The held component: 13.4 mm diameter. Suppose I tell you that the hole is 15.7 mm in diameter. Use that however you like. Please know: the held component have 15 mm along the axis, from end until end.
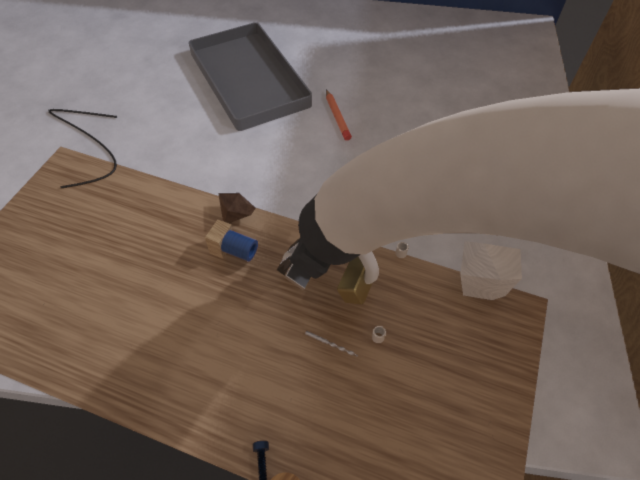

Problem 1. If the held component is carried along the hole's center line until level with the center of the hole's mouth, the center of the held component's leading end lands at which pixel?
[255, 246]
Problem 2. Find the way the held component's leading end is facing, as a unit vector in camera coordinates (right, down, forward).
[-0.91, -0.34, 0.22]
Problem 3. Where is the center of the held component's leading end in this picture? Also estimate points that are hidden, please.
[284, 257]
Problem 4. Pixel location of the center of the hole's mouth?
[252, 250]
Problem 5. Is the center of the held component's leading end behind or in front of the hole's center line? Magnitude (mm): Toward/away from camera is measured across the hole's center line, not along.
Can't tell exactly from this view: probably between 2.0 mm in front and 12.0 mm behind. I'd look again from closer, or from another side.
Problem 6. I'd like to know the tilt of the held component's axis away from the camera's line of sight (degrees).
74 degrees
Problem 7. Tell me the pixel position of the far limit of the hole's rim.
[254, 251]
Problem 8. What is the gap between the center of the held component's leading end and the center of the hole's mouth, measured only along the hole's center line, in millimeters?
37.3 mm
